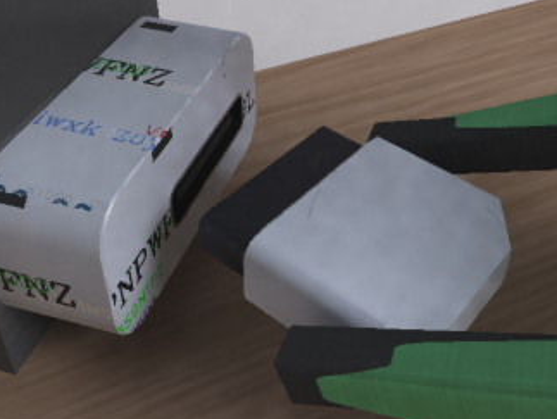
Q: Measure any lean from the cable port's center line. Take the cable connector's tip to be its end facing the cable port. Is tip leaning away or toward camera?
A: away

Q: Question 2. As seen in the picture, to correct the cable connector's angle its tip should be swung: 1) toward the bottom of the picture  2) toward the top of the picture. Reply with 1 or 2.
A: 1

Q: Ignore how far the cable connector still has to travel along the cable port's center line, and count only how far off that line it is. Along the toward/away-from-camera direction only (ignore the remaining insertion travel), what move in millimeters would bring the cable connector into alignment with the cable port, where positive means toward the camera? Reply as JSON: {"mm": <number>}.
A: {"mm": -14}

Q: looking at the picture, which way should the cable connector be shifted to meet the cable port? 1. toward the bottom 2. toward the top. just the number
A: 2

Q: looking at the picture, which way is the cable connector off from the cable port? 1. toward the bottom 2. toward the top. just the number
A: 1

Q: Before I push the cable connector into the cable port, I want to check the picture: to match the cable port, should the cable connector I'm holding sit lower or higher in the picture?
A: higher
